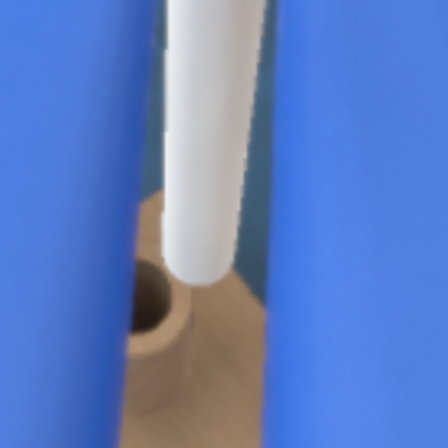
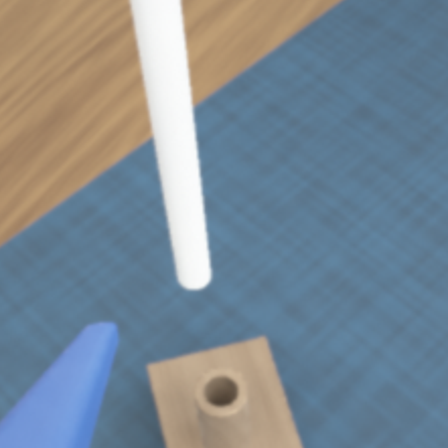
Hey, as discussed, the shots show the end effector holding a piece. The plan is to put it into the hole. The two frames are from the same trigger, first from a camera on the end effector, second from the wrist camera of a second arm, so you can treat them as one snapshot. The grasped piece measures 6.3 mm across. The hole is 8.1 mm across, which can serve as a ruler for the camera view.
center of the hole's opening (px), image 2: [220, 390]
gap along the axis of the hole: 36 mm
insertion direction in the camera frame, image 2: [0.04, 0.48, 0.88]
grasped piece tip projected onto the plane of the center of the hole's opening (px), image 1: [193, 348]
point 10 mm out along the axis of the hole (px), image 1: [132, 269]
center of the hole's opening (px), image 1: [133, 295]
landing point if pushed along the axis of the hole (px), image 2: [206, 363]
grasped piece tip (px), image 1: [198, 250]
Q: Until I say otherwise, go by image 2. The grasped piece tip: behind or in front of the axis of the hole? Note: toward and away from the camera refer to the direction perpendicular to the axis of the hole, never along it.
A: behind
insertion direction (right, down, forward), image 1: [0.04, 0.43, 0.90]
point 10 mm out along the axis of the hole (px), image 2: [218, 370]
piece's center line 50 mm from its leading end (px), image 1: [213, 46]
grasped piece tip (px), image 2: [194, 275]
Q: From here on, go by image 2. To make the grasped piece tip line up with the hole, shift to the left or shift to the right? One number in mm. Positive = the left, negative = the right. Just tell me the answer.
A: -3
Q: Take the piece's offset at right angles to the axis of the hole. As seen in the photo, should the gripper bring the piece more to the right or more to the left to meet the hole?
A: It should bring it more to the right.
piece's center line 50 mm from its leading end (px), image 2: [165, 71]
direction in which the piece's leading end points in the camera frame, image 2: [0.04, 0.48, 0.88]
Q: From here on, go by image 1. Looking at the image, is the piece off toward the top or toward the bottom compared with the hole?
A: It's off toward the bottom of the image.
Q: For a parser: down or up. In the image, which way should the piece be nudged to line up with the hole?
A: up
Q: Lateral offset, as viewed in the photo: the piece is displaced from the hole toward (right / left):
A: Right
